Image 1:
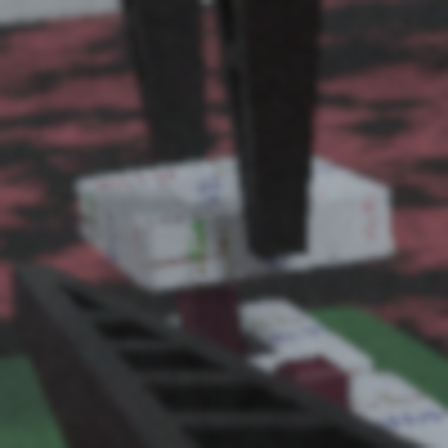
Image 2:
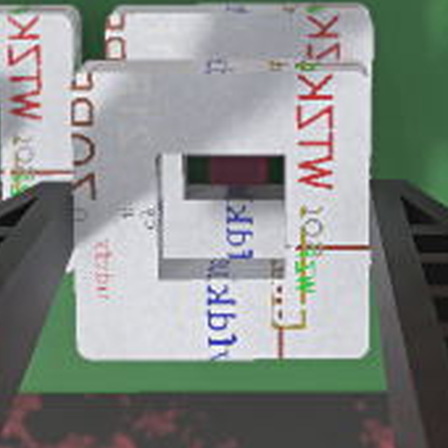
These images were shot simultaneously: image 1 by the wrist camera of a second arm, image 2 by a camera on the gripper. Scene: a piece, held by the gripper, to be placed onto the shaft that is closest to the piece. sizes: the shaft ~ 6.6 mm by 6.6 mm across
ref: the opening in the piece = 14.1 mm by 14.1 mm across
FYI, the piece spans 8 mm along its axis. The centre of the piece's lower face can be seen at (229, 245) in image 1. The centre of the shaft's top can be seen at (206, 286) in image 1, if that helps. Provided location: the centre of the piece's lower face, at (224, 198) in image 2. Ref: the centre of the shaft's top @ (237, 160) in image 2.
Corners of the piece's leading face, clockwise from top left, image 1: (81, 236), (298, 204), (396, 254), (148, 292)
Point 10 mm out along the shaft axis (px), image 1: (200, 215)
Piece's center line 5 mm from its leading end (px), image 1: (225, 209)
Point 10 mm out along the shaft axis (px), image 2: (234, 180)
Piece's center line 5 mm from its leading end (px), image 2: (222, 209)
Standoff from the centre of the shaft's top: 6 mm
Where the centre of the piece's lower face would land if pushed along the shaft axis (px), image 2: (226, 186)
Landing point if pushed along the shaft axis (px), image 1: (232, 285)

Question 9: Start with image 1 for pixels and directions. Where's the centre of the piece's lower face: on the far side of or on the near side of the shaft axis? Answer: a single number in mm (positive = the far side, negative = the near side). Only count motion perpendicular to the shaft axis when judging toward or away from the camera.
0

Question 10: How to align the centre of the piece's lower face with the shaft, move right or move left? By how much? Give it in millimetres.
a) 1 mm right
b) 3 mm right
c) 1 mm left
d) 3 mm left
d

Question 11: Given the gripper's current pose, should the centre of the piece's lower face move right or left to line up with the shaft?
Left

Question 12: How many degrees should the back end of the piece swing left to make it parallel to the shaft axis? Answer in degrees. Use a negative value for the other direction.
0

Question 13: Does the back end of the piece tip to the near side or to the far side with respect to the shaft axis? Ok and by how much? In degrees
0°
